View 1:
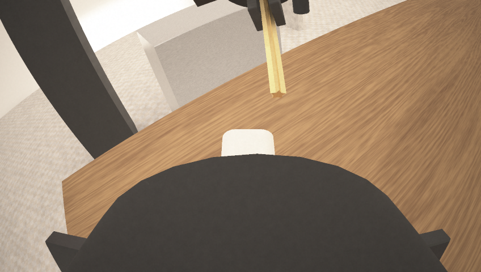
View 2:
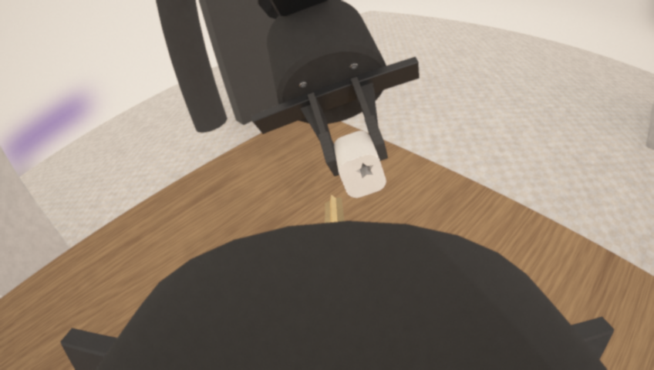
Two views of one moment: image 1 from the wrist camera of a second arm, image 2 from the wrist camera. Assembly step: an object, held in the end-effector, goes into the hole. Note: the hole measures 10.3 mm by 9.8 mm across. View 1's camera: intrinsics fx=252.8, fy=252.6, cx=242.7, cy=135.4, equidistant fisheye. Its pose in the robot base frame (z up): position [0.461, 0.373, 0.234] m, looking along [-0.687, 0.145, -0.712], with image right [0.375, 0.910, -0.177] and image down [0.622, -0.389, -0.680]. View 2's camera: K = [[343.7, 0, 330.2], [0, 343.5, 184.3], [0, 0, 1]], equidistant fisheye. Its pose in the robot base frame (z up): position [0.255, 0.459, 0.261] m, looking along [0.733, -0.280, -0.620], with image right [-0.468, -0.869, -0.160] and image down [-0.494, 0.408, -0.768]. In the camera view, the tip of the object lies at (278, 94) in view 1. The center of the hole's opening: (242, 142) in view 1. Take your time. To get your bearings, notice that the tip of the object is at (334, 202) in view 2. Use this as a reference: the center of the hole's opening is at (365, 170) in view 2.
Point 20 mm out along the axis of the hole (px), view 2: (372, 192)
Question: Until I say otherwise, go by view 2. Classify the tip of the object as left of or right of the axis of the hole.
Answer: Left
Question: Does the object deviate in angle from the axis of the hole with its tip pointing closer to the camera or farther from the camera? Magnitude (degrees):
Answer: Farther, 17 degrees
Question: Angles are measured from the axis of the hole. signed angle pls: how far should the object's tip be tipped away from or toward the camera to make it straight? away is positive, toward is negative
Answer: -17°
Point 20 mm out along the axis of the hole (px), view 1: (242, 111)
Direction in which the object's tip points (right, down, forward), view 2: [-0.01, -0.30, 0.95]
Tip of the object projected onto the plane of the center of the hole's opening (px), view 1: (283, 133)
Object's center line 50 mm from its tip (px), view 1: (269, 27)
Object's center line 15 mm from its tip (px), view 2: (334, 214)
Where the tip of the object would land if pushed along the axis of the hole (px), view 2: (329, 172)
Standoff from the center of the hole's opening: 0.0261 m
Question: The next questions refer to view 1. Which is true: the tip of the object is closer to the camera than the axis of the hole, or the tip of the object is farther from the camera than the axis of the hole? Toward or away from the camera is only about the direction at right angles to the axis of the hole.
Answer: Closer
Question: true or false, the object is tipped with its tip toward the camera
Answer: false
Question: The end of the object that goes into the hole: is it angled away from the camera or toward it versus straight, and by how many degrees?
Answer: Away from the camera, 17°
